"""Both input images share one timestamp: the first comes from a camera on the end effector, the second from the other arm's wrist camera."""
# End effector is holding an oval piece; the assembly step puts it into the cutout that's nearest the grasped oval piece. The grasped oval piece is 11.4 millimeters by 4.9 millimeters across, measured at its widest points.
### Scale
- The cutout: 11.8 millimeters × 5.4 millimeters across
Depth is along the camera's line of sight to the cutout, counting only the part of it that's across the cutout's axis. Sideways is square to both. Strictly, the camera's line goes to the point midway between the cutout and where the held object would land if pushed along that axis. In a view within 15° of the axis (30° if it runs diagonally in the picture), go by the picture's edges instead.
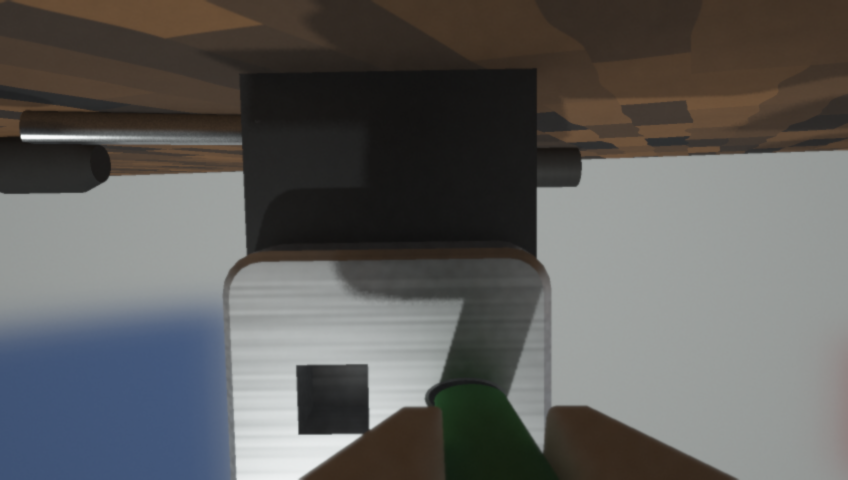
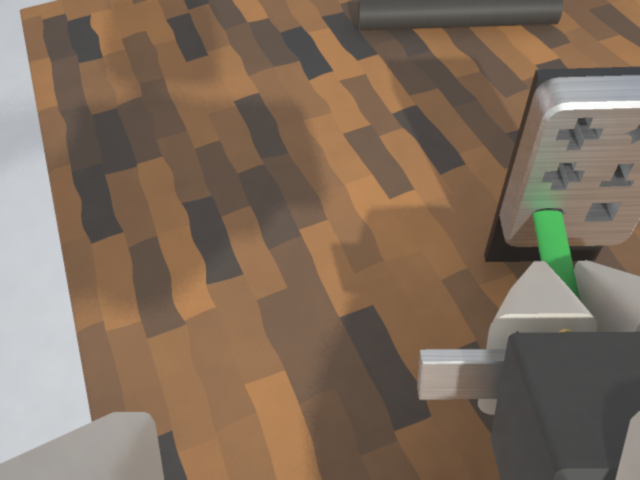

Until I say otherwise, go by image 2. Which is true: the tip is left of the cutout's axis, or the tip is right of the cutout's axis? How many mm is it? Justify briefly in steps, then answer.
Tip at (547, 213), cutout at (548, 213)
Gap along the axis ≈ 0.5 mm
Pushed straight in, it lands at (547, 213)
Its miss has a component of 1.7 px left
Scale that way ≈ 2.68 px/mm
Offset = 1.7 / 2.68 = 0.6 mm
Answer: Left, 0.6 mm
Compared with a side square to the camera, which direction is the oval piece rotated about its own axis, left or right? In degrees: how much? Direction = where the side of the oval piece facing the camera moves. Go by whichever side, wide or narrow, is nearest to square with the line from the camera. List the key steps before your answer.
Across its tip, its midline runs from (533, 213) to (561, 213)
Square to the camera, that would run from (532, 216) to (562, 211)
So it's rolled about 21° right
Answer: Right, 21°
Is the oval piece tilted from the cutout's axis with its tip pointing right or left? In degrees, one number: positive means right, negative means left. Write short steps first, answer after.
Tip at (547, 213)
20 mm back along its center line: (555, 257)
If it were straight, that would be at (558, 254)
The difference has a component of 3.6 px left
At about 2.82 px/mm, that's 3.6 / 2.82 = 1.3 mm
Its back end leans asin(1.3 / 20) = 4° that way, so its tip points right
Answer: 4
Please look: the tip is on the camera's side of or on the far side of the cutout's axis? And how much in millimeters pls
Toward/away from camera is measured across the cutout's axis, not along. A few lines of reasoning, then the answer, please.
Image 2: tip at (547, 213), cutout at (548, 213)
Image 1: tip at (470, 400), cutout at (465, 398)
Let g be the gap along the axis, d the offset away from image 2's camera, and s the offset to the right in image 2
s ≈ -0.6 mm
In image 2 it looks 0.1 mm out along the axis: 0.79 g + 0.61 d = 0.1
In image 1 it looks 0.4 mm out along the axis: 0.34 g - 0.91 d + 0.22 s = 0.4
Solving: g = 0.4 mm, d = -0.4 mm
Answer: Camera's side, 0.4 mm
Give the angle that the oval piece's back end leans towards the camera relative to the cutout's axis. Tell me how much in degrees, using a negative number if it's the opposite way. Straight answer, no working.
-6
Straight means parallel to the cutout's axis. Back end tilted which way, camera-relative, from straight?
Away from the camera.
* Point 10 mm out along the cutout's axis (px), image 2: (554, 232)
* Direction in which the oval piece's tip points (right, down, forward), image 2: [0.03, -0.86, 0.52]
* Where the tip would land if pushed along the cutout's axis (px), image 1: (470, 399)
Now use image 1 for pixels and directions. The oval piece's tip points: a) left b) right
a
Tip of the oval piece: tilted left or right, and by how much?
Left by 2°
